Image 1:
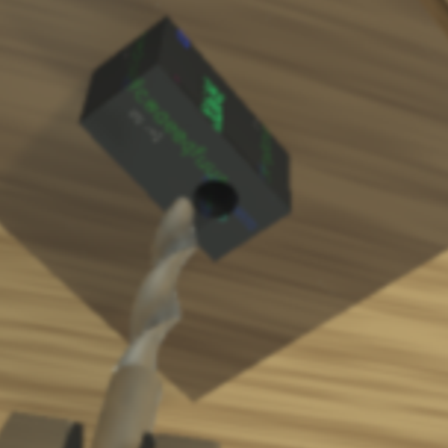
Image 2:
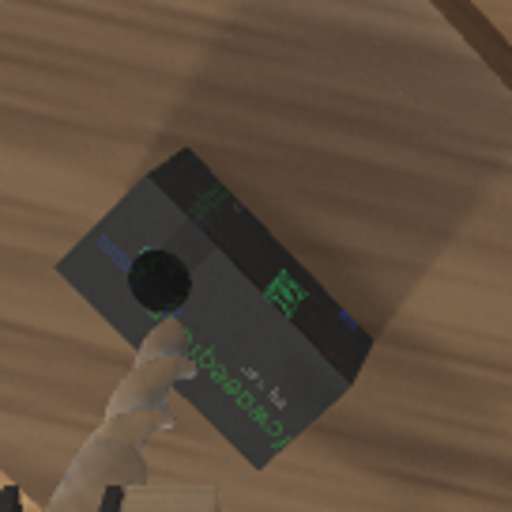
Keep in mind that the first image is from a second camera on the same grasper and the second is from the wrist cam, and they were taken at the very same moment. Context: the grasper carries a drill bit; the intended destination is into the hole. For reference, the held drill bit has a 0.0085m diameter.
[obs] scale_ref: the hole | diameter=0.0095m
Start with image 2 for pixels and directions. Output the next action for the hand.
Swing the drill bit's tail end 6° left, pivoting on its leading end. Shift the drill bit 6 mm left and 5 mm up in the image. Then guide it straight in.
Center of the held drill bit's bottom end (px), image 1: (183, 216)
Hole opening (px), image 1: (215, 199)
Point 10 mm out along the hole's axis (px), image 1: (213, 226)
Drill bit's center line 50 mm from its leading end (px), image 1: (136, 385)
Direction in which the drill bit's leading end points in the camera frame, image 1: [0.01, -0.65, 0.76]
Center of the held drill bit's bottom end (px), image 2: (175, 345)
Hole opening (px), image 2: (159, 281)
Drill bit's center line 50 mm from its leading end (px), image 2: (109, 474)
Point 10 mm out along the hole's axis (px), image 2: (141, 298)
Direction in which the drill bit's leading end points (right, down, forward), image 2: [-0.02, -0.34, 0.94]
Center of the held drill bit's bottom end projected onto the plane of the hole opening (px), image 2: (201, 316)
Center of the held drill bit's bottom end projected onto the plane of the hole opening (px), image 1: (187, 175)
